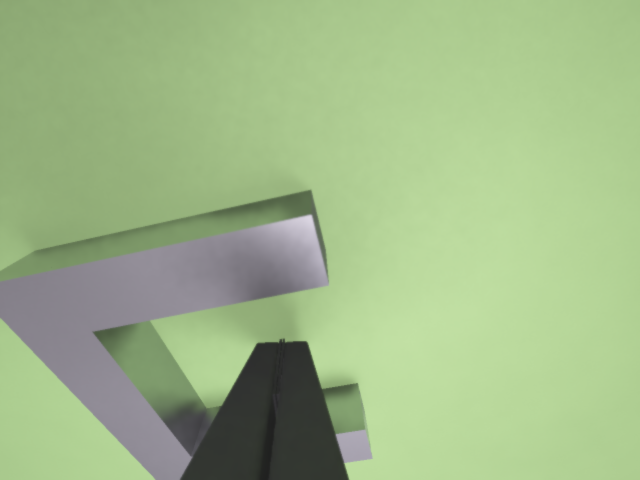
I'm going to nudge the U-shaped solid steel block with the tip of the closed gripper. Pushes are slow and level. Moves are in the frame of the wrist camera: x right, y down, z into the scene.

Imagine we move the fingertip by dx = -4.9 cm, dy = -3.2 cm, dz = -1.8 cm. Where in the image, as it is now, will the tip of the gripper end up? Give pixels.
(57, 246)

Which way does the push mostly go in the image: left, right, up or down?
left

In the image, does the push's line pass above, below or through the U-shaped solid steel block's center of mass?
Above it

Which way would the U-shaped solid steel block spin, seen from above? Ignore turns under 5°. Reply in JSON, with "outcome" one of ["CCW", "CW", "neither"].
{"outcome": "CCW"}
